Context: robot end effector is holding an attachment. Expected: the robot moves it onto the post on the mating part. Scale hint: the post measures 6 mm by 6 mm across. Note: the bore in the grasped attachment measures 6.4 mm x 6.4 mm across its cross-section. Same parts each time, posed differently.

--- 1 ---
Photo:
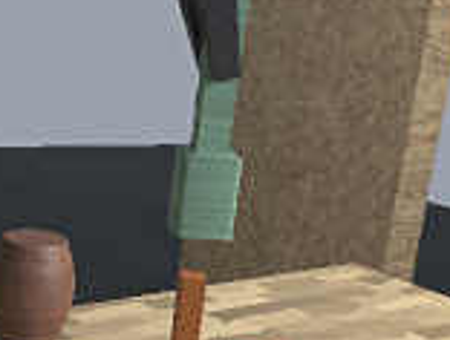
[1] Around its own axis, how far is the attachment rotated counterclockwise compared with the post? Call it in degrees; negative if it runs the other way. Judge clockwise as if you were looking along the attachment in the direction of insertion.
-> 0
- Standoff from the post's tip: 11.0 mm

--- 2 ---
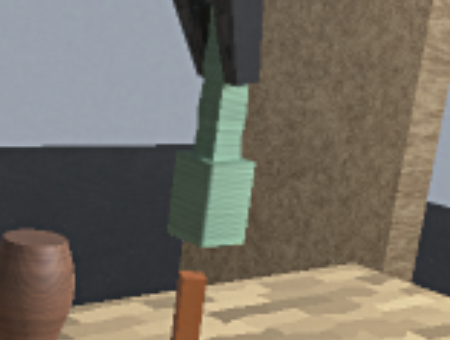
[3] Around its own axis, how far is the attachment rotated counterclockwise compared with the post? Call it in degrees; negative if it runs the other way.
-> +27
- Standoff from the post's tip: 11.0 mm

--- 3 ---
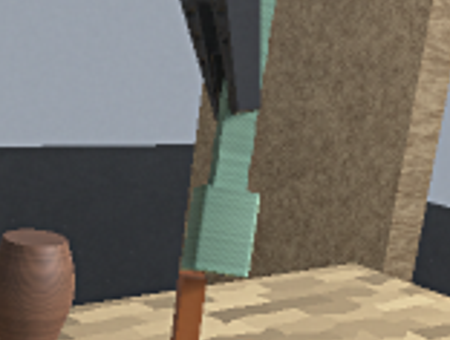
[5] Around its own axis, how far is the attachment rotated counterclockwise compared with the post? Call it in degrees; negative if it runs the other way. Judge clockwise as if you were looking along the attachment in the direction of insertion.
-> -1
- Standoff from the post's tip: 3.6 mm

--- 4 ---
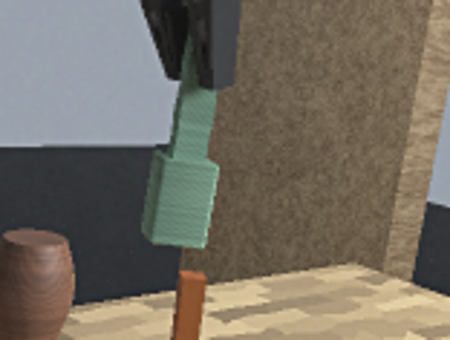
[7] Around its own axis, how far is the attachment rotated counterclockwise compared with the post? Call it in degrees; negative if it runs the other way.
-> +1
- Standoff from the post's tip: 9.3 mm

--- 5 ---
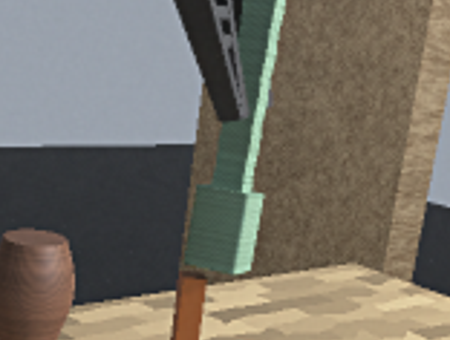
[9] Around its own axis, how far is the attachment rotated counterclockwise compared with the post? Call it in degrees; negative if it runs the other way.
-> -33
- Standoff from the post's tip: 2.2 mm

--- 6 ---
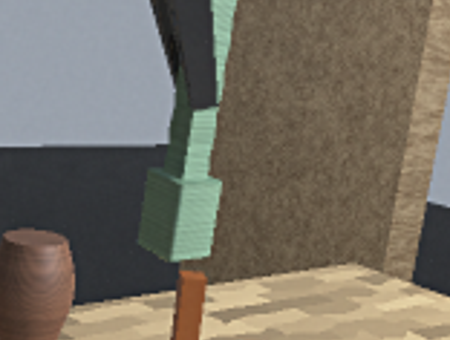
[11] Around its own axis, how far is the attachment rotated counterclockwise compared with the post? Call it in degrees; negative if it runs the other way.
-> +30
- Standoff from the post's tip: 3.7 mm

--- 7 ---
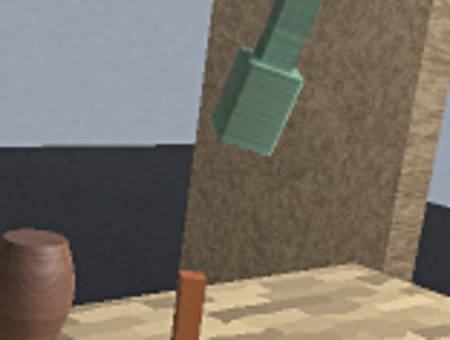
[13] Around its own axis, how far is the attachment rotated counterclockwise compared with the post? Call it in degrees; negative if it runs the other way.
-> 0
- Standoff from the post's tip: 34.8 mm

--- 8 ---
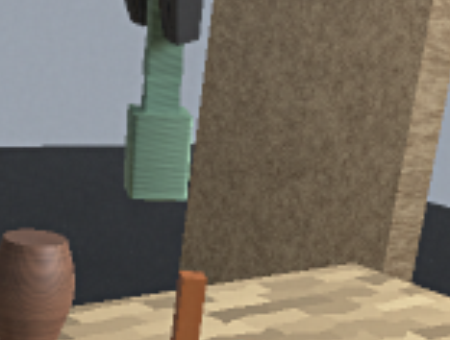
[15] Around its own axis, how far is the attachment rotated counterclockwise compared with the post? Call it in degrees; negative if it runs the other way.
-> 0
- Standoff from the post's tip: 19.8 mm
